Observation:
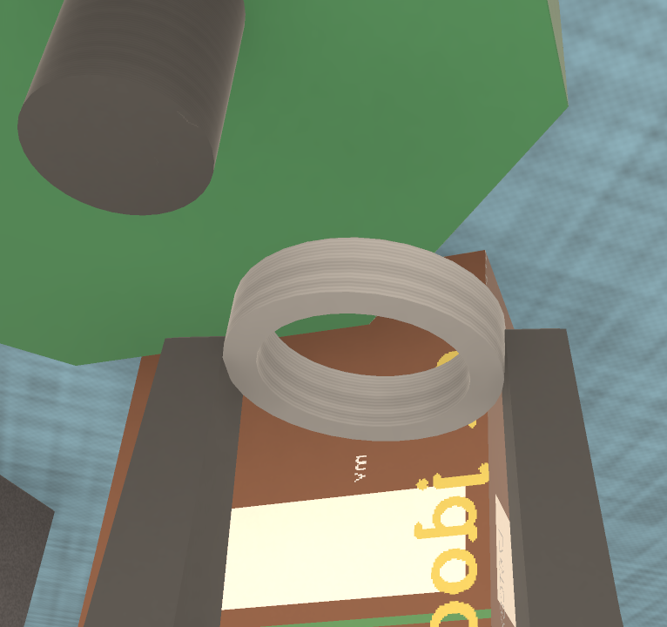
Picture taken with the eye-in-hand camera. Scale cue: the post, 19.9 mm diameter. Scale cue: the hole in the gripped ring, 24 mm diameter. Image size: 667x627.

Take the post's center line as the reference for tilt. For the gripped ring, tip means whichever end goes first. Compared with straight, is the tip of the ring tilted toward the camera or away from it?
The tip is tilted 2° toward the camera.

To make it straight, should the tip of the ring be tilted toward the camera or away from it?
The tip should be tilted 2° away from the camera.

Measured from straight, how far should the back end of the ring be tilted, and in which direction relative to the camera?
2°, toward the camera

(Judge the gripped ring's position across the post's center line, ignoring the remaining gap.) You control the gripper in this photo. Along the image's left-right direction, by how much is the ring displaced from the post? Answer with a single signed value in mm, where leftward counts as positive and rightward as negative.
-29.9 mm

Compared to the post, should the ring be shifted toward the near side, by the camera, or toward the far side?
Toward the near side, 13.9 mm.

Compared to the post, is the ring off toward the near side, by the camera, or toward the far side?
Toward the far side, 13.9 mm.

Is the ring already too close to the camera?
No

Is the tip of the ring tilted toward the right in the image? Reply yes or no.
yes

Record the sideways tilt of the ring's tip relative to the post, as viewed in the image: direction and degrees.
Right, 2°
